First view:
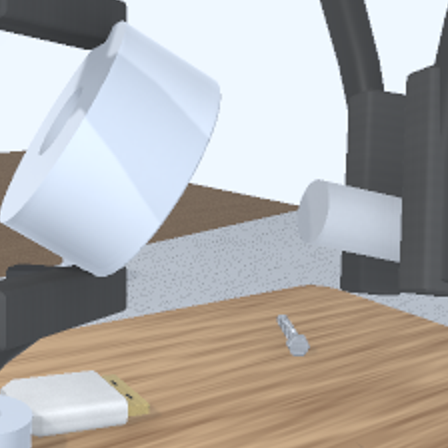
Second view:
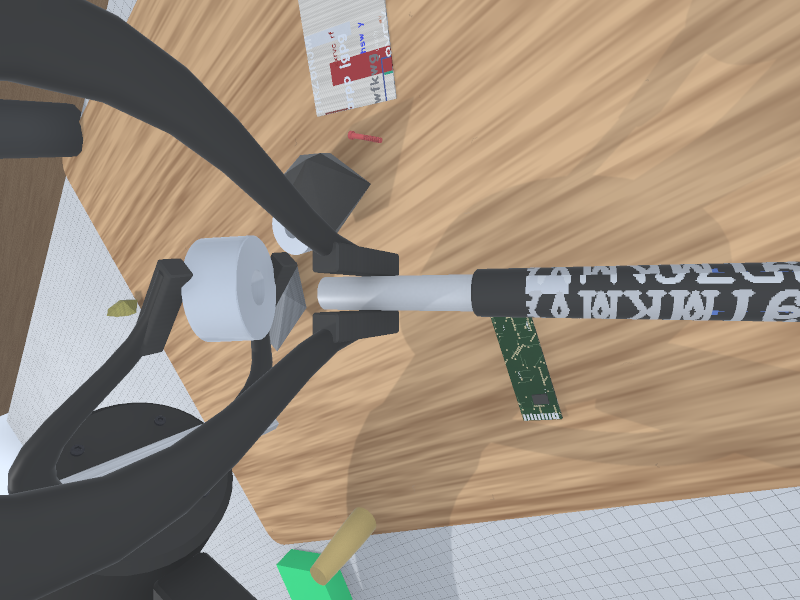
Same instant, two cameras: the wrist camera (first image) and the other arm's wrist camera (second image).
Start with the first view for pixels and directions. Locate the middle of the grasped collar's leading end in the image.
(153, 177)
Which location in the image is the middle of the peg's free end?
(312, 211)
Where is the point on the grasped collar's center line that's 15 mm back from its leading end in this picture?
(63, 122)
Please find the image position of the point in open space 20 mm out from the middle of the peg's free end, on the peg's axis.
(183, 183)
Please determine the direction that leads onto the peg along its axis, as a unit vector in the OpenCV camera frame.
[0.95, 0.21, 0.23]
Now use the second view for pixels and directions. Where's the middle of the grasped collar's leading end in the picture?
(258, 287)
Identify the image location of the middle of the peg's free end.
(326, 293)
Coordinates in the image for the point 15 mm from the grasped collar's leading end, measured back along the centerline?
(211, 290)
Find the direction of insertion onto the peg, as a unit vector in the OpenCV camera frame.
[0.93, 0.00, -0.37]
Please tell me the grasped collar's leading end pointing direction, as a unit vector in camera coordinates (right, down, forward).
[1.00, -0.05, -0.06]
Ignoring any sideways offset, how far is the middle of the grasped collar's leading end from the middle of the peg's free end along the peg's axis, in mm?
23.9 mm
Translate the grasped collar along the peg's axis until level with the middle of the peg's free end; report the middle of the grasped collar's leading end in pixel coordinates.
(325, 287)
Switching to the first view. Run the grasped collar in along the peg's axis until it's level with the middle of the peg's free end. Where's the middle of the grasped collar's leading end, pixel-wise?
(307, 210)
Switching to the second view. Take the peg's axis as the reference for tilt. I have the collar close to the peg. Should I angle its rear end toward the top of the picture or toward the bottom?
Top
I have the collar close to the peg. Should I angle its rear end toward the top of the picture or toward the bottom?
Top
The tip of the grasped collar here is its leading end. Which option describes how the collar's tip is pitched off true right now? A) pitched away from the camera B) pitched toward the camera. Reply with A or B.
A
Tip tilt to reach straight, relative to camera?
18.3° toward the camera.
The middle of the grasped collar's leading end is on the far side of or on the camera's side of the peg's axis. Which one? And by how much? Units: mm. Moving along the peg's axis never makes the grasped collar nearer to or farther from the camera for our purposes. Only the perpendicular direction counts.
Camera's side, 0.3 mm
